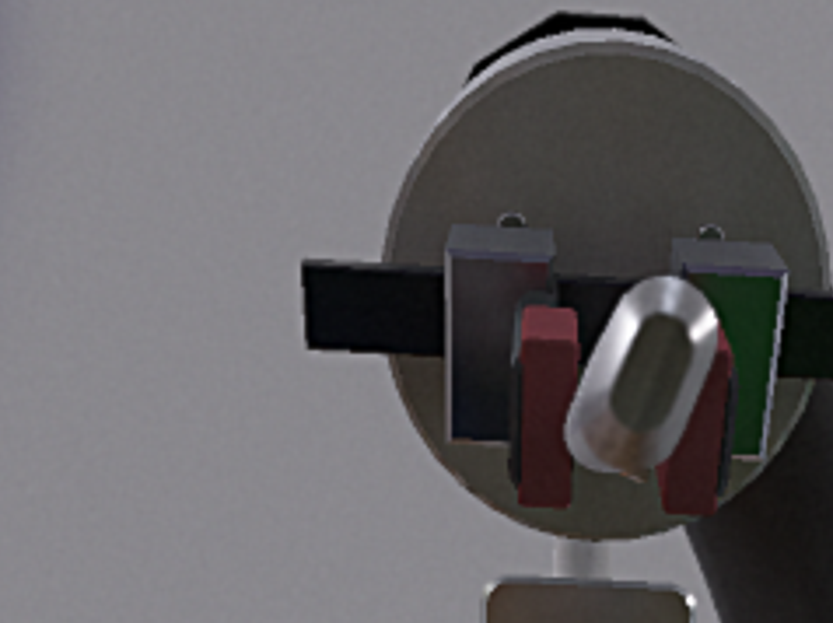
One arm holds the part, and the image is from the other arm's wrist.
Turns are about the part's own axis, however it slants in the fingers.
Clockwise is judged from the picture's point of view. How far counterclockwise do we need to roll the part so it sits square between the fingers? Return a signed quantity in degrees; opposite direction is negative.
21
